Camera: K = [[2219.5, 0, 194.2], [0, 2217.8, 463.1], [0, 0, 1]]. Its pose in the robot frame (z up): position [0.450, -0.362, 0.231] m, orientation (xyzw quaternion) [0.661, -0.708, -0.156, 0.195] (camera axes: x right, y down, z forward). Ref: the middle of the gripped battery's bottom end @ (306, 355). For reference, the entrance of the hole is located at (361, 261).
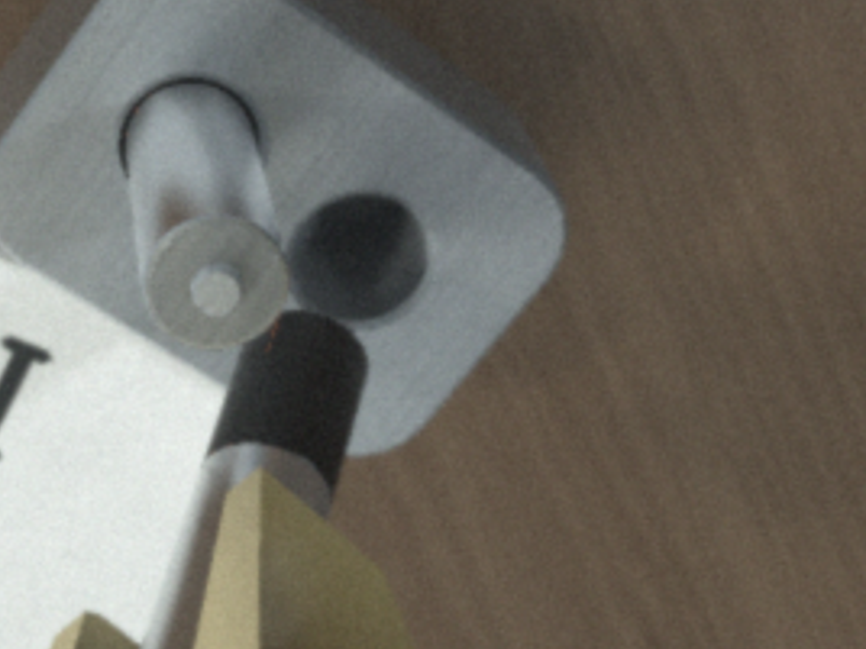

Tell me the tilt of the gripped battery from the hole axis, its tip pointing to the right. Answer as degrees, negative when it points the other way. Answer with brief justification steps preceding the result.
Tip at (306, 355)
10 mm back along its center line: (280, 440)
If it were straight, that would be at (321, 412)
The difference has a component of 47.9 px to the left
At about 12.87 px/mm, that's 47.9 / 12.87 = 3.7 mm
Its back end leans asin(3.7 / 10) = 22° that way, so its tip points to the right
So: +22

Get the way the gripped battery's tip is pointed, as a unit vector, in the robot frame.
[0.27, -0.32, -0.91]

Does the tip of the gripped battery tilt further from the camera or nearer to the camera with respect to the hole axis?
nearer

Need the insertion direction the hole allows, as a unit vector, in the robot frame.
[0.00, 0.00, -1.00]

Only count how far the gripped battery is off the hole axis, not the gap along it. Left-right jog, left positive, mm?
-6.5 mm

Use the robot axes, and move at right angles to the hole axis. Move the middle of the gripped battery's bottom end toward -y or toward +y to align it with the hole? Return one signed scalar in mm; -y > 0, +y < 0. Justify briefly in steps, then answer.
Move to the right ≈ 6.5 mm, along [0.24, -0.97, 0.00]
Move further from the camera ≈ -2.5 mm, along [-0.97, -0.24, 0.00]
y: 6.5 × -0.97 + -2.5 × -0.24 = -5.7 mm
So: +5.7

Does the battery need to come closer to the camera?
Yes.

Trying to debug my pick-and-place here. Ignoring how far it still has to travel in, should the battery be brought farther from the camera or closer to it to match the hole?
Closer
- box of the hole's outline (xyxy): [292, 196, 430, 324]
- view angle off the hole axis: 25°
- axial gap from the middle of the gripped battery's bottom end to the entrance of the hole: 9.0 mm
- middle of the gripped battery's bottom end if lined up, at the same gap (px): (376, 306)
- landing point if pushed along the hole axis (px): (294, 309)
